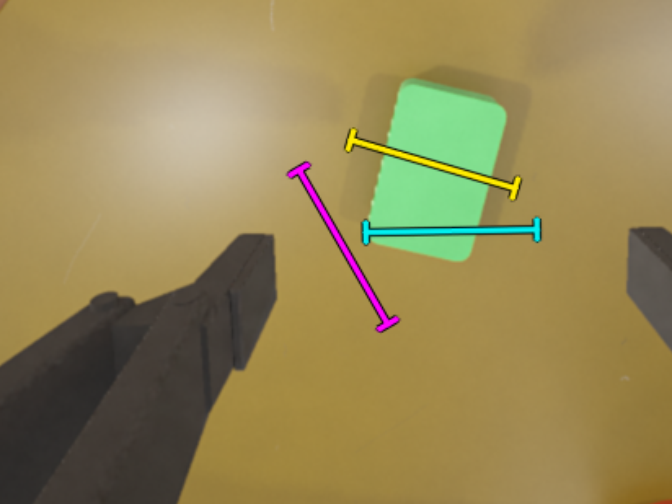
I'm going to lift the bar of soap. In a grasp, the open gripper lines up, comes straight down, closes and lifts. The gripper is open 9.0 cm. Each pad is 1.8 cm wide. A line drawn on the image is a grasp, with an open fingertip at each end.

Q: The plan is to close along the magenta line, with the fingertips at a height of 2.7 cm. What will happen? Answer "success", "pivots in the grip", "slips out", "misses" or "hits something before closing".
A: misses
